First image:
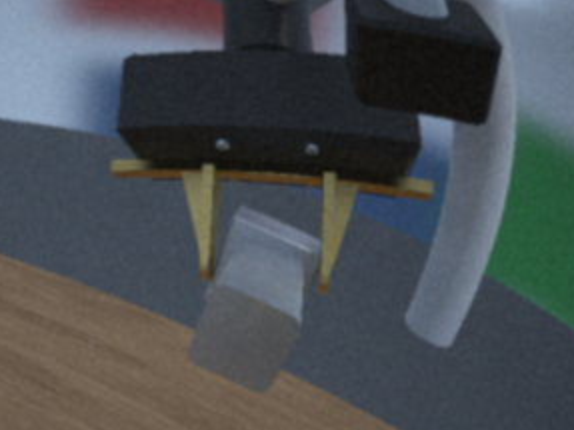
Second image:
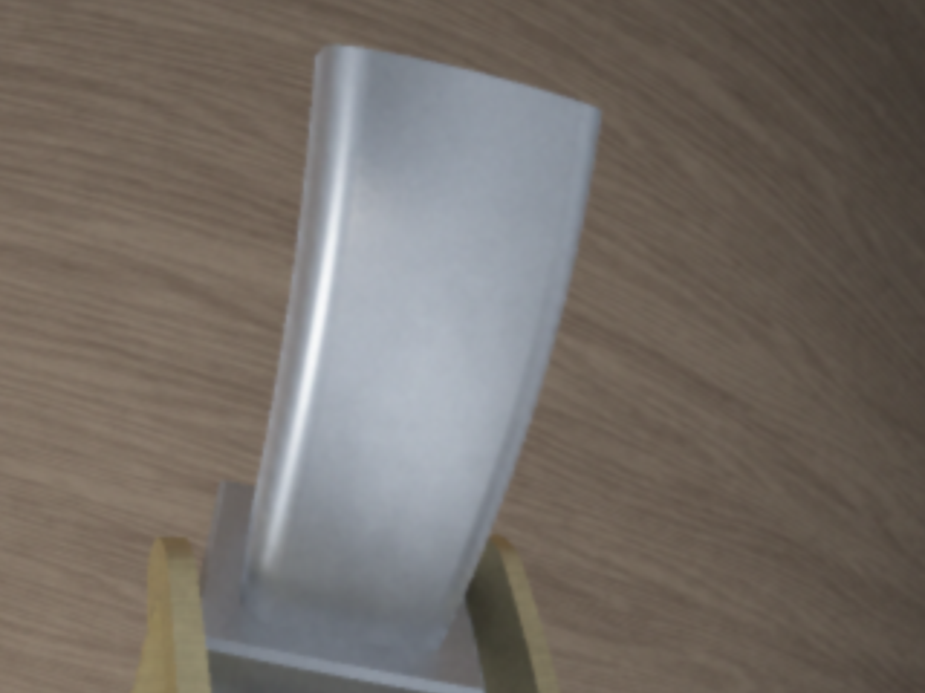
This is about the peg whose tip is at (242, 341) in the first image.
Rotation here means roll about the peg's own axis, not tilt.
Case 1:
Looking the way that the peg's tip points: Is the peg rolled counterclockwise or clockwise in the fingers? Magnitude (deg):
19° counterclockwise
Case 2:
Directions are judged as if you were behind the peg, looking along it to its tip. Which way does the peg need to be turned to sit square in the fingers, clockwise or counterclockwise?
clockwise
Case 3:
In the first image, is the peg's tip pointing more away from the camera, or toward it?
toward
